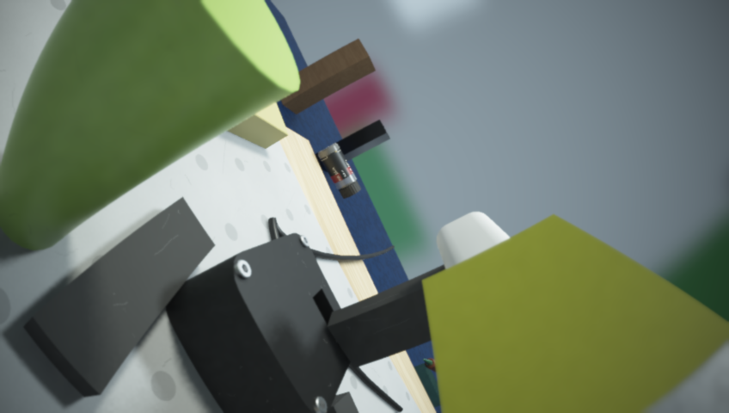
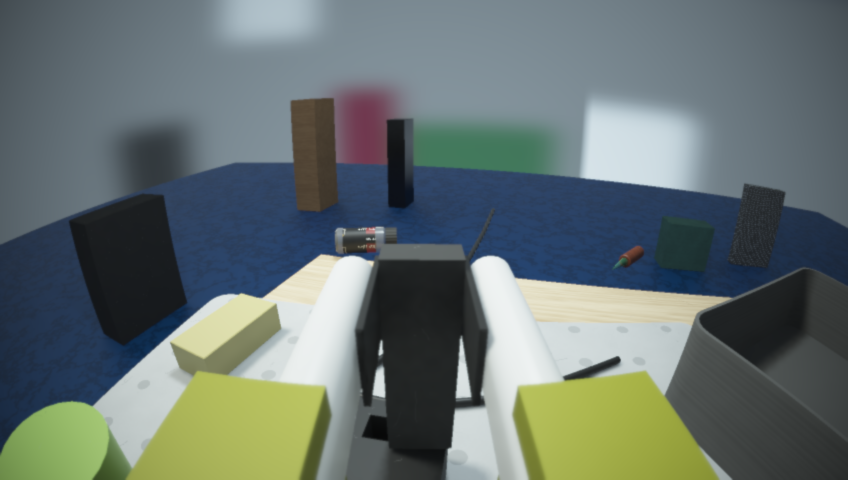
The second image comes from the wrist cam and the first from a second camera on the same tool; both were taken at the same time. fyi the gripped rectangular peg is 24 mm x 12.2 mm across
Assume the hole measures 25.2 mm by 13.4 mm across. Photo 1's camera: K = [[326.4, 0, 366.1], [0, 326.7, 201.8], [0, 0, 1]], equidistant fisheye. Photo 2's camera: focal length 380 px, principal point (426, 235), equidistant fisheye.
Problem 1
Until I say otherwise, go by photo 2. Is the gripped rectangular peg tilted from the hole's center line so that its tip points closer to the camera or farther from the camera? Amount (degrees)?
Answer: 0.6° closer

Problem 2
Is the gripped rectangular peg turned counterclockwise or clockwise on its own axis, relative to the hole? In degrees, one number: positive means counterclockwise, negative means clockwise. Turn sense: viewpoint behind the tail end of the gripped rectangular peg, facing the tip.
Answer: 9.9

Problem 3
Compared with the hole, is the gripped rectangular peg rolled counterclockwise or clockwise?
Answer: counterclockwise

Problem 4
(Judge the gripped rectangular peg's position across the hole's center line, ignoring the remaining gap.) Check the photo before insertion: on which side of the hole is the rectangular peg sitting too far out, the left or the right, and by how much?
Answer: The right, 9.8 mm

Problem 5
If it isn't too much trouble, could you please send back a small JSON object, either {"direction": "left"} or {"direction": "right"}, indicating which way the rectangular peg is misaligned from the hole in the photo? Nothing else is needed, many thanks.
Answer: {"direction": "right"}

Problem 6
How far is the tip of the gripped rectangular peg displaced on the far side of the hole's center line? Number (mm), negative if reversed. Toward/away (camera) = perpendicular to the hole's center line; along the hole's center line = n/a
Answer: -5.9

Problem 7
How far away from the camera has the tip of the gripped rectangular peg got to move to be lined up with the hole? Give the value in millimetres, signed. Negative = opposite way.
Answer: 5.9
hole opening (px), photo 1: (330, 317)
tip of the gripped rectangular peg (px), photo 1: (343, 340)
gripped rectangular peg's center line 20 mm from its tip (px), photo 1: (385, 324)
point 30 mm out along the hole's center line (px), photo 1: (392, 292)
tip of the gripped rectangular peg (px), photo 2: (420, 437)
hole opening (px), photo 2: (395, 430)
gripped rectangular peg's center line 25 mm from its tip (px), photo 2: (420, 392)
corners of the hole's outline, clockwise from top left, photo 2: (370, 414), (428, 422), (423, 446), (361, 437)
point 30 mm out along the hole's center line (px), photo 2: (391, 376)
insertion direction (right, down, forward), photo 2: [0.00, 0.94, 0.34]
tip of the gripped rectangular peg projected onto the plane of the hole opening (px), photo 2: (420, 440)
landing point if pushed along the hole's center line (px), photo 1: (339, 341)
